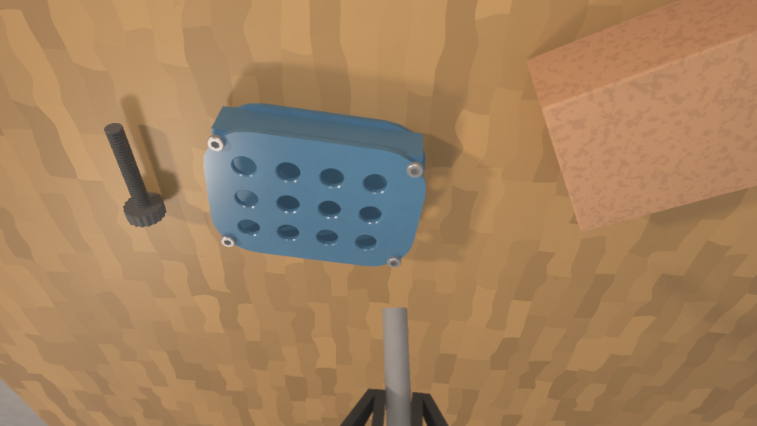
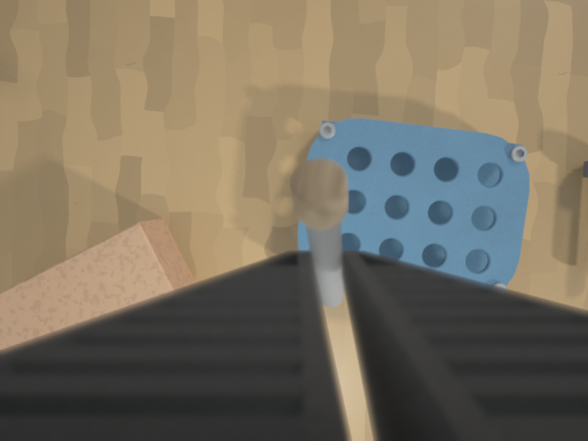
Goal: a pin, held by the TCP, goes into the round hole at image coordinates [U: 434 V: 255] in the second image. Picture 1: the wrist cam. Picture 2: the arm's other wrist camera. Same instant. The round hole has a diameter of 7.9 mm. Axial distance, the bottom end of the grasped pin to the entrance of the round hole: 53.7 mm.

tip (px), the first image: [394, 308]
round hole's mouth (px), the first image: [288, 172]
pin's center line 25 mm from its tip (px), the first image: [398, 417]
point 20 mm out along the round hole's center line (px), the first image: [275, 214]
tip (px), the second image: [331, 294]
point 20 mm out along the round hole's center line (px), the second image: [451, 263]
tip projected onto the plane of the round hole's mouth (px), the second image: [323, 263]
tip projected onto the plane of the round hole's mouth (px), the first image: [400, 170]
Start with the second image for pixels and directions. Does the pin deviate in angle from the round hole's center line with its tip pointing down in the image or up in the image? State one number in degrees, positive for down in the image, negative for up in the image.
32
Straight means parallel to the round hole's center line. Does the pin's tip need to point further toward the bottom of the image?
No
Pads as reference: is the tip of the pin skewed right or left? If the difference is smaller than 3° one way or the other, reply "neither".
right
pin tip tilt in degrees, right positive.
5
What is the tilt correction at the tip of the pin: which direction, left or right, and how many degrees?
Left, 5°
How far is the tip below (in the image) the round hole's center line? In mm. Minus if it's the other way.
2.8
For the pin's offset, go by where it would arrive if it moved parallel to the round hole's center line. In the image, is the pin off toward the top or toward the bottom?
Bottom
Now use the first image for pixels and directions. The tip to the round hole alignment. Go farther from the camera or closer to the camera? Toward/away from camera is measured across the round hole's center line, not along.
farther
